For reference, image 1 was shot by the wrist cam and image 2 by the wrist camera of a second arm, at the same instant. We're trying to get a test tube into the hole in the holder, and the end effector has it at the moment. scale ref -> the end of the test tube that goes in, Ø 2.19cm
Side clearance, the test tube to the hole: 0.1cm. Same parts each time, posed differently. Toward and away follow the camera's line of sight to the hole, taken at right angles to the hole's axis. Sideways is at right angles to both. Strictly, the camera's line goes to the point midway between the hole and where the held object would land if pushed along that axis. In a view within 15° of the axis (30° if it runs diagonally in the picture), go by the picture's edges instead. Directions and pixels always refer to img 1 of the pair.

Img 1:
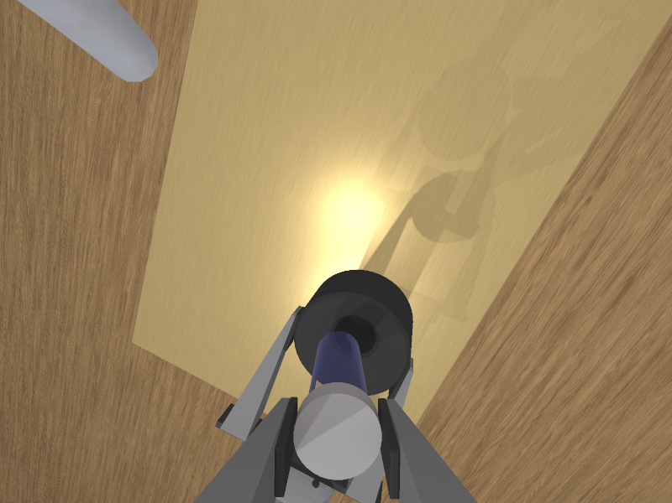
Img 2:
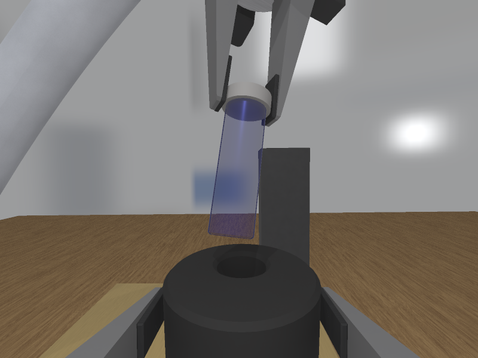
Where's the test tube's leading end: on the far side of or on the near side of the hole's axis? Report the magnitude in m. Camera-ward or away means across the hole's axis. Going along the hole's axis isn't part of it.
0.0018 m to the far side
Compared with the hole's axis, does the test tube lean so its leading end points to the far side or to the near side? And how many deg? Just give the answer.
20° to the far side
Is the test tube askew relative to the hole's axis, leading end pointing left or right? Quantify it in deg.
8° left
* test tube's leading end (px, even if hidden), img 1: (338, 351)
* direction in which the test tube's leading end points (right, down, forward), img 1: [0.01, -0.04, 1.00]

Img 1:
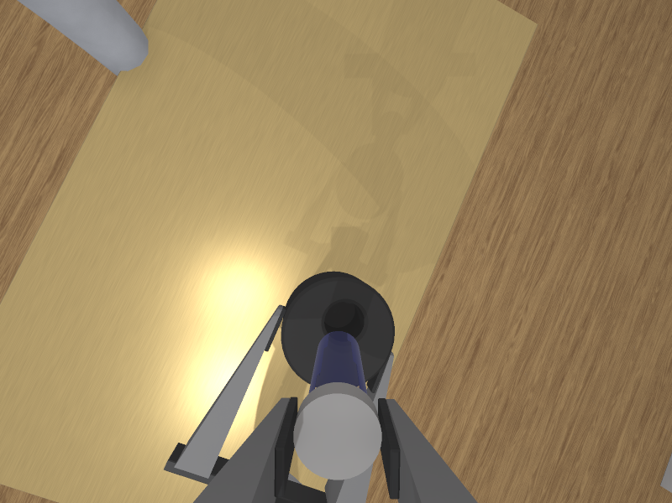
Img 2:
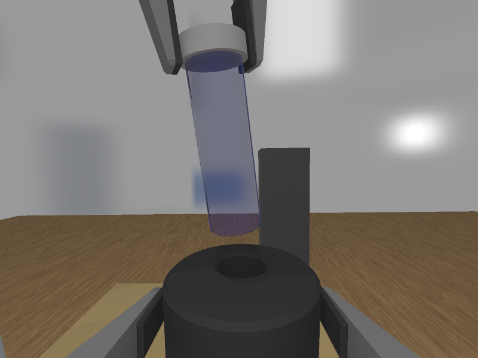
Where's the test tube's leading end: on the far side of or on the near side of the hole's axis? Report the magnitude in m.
0.0056 m to the far side
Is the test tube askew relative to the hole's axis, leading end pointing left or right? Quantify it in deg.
7° right
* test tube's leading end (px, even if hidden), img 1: (338, 351)
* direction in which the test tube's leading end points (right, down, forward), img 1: [0.01, -0.04, 1.00]

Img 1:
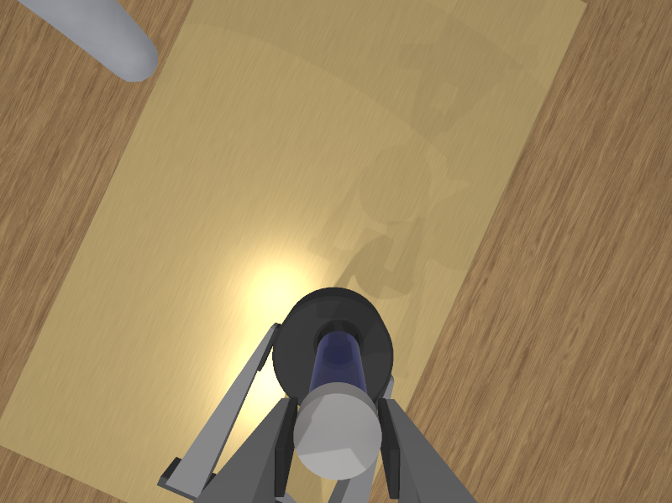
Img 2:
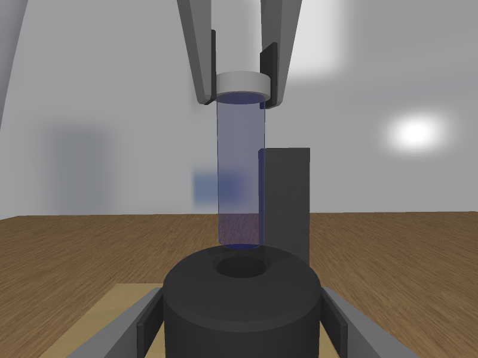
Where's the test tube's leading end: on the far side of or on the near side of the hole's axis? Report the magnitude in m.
0.0000 m
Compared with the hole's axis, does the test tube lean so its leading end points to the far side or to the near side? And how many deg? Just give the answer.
0°
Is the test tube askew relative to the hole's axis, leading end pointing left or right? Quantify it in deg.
0°
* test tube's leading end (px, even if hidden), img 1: (338, 351)
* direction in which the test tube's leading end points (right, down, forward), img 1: [0.01, -0.04, 1.00]

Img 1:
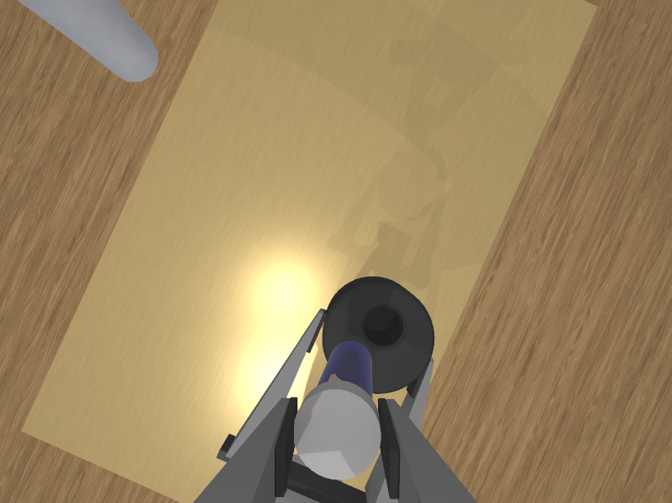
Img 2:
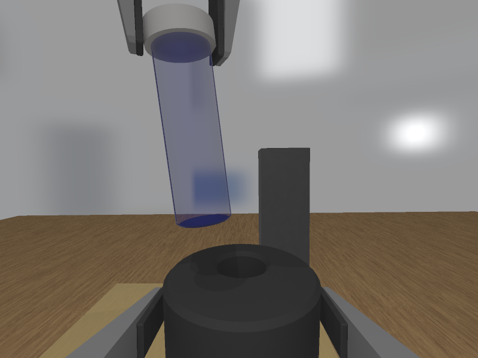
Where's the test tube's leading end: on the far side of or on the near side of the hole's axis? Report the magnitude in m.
0.0048 m to the far side
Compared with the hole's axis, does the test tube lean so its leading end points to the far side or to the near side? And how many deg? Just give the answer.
6° to the far side
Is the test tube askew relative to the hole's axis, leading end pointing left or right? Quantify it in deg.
4° right
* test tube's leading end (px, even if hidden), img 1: (350, 361)
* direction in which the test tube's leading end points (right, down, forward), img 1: [0.10, 0.05, 0.99]
